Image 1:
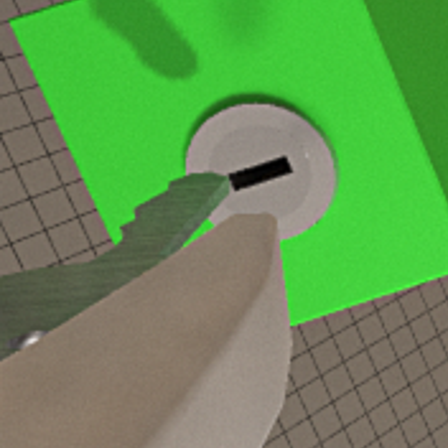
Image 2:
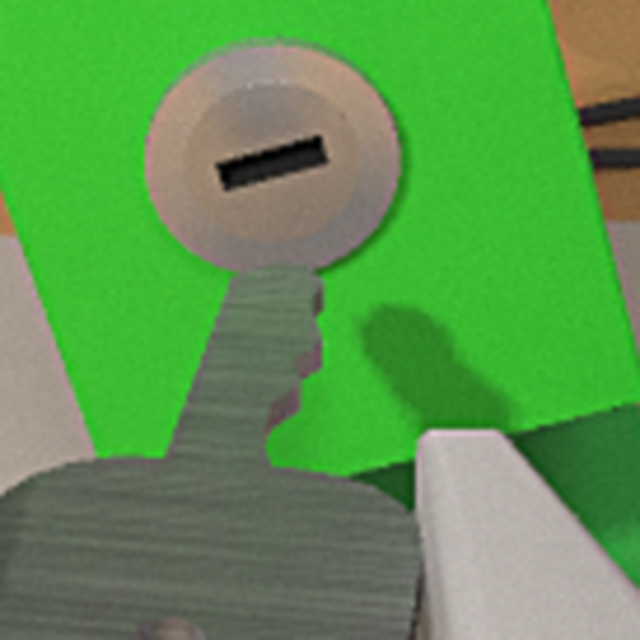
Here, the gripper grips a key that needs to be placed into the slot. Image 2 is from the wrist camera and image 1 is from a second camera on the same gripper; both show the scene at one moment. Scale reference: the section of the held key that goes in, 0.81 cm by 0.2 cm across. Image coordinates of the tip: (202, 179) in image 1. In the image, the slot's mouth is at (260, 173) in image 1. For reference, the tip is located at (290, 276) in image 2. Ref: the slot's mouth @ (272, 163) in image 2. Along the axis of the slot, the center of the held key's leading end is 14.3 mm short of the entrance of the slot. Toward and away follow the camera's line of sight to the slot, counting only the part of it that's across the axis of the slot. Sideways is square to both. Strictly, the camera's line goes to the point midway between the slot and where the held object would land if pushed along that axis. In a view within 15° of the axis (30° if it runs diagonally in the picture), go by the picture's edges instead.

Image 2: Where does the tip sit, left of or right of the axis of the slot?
right
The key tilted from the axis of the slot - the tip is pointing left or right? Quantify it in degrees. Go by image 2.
right, 9°
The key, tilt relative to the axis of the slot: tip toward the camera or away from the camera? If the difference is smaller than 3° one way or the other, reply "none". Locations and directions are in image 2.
away
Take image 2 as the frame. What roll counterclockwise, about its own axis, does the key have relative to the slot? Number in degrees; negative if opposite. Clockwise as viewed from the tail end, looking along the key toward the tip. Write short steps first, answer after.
Across its tip, its midline runs from (274, 275) to (306, 278)
Matched to the slot, that would run from (275, 280) to (306, 273)
So it's rolled about 16° clockwise
=> -16
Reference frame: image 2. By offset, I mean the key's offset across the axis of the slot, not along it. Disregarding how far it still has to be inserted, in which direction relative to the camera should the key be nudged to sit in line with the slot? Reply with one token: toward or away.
toward
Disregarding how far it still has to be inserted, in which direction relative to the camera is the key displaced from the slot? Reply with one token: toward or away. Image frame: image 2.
away
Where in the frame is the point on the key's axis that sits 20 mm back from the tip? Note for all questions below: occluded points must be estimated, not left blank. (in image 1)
(152, 231)
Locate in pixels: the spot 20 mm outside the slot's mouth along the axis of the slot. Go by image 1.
(191, 210)
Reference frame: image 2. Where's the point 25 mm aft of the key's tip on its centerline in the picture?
(243, 424)
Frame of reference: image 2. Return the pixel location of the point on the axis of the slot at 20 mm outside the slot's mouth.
(281, 280)
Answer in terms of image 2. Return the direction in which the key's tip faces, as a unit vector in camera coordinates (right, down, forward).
[0.16, -0.32, 0.93]
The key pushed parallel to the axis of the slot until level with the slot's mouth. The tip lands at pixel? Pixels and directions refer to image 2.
(283, 193)
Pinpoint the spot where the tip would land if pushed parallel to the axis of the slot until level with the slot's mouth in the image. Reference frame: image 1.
(251, 155)
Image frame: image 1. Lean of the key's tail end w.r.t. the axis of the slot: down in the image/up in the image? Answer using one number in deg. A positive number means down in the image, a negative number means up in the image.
8
